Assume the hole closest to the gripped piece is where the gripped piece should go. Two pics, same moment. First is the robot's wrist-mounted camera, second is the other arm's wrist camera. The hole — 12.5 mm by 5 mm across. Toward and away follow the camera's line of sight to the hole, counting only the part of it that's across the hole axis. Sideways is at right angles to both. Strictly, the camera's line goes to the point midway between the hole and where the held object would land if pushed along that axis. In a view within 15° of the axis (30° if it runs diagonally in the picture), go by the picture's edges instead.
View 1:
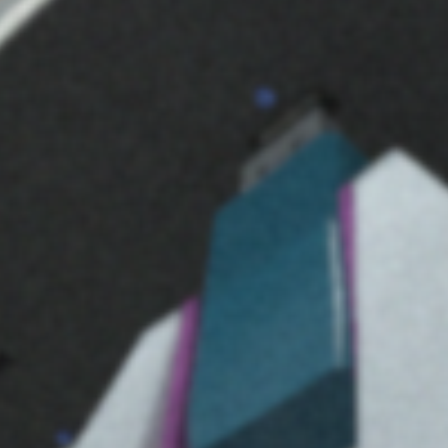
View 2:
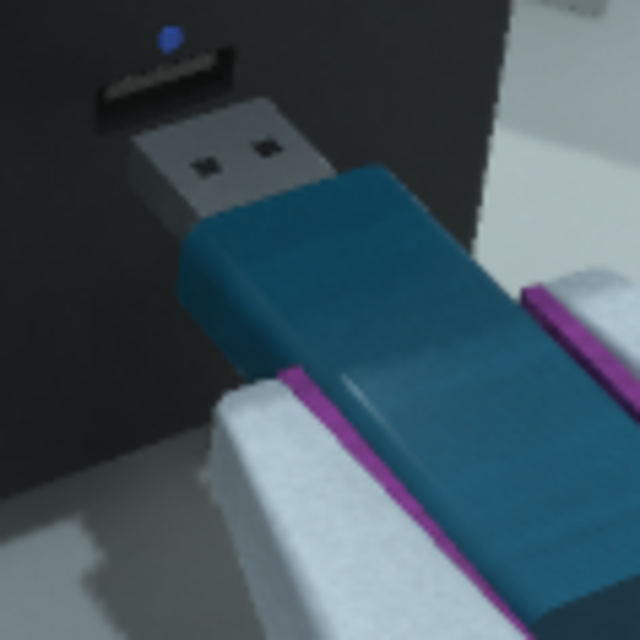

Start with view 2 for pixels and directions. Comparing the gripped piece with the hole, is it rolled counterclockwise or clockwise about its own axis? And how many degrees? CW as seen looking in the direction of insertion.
2° clockwise

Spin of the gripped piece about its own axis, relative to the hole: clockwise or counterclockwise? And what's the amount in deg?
2° clockwise

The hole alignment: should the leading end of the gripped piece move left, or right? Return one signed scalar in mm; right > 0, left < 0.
0.7

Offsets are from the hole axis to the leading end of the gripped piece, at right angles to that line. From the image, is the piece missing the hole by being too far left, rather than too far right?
Yes
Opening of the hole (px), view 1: (294, 125)
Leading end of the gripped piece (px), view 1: (293, 148)
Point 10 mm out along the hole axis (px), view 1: (294, 160)
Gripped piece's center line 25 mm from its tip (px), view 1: (293, 256)
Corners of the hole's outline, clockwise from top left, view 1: (244, 142), (317, 80), (344, 106), (272, 167)
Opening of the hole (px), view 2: (165, 91)
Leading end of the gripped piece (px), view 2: (195, 137)
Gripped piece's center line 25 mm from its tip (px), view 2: (380, 341)
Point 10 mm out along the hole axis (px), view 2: (233, 165)
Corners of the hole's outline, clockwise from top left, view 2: (96, 88), (236, 43), (232, 93), (94, 138)
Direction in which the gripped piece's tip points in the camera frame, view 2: [-0.42, -0.54, 0.72]
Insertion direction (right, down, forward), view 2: [-0.42, -0.54, 0.72]
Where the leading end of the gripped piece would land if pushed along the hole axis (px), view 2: (158, 96)
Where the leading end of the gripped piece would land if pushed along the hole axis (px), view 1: (292, 129)
